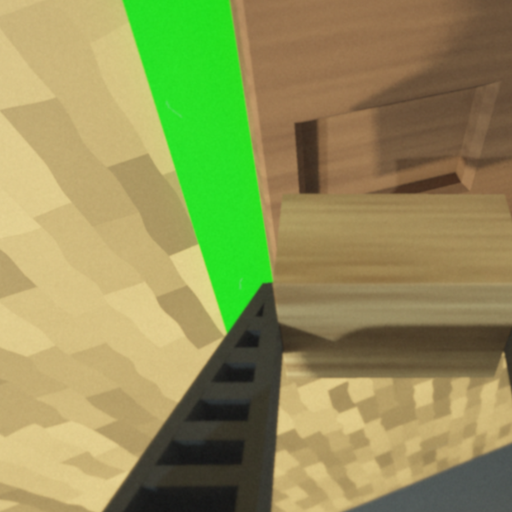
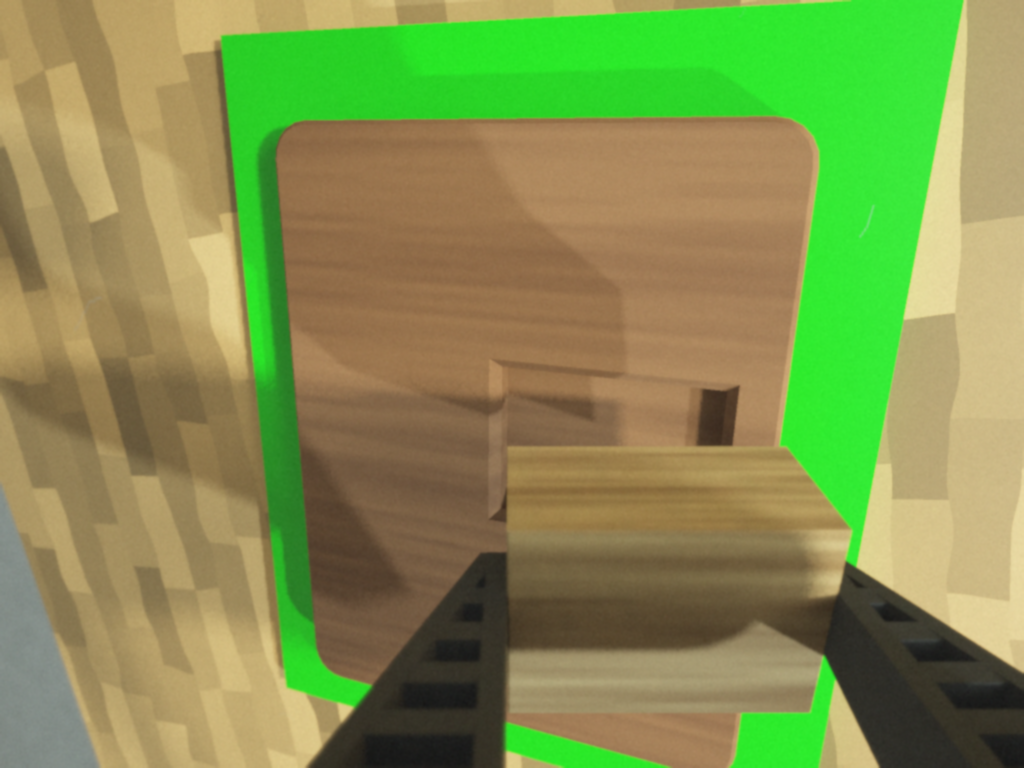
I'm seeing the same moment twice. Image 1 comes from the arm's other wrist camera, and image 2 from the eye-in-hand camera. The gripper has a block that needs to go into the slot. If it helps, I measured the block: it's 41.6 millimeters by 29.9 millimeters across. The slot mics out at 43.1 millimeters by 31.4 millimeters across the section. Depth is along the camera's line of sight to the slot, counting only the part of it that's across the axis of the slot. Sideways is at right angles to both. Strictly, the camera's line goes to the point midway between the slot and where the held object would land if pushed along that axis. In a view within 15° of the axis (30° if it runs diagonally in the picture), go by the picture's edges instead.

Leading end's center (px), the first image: (389, 247)
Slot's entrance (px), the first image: (394, 161)
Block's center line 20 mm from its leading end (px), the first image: (395, 327)
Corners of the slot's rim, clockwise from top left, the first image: (304, 128), (491, 90), (464, 187), (309, 226)
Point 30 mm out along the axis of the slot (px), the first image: (448, 259)
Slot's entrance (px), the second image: (602, 458)
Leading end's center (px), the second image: (639, 529)
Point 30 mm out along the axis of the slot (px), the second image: (563, 531)
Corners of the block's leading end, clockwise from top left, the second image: (507, 445), (785, 445), (757, 604), (508, 604)
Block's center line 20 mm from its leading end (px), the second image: (665, 618)
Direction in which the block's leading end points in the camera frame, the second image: [0.00, -0.39, 0.92]
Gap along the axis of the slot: 23.7 mm
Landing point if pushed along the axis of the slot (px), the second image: (658, 470)
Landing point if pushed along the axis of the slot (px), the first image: (351, 169)
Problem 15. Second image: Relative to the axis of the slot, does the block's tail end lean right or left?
Right
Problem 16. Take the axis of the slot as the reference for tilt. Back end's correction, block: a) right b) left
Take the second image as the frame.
b
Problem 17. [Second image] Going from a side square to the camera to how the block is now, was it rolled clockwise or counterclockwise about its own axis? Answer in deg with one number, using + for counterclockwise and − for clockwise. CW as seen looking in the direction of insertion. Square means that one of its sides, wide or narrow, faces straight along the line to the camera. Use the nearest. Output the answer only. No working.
-18
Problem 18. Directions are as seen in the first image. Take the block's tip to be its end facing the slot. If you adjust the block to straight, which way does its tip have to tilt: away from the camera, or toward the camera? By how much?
Toward the camera, 13 degrees
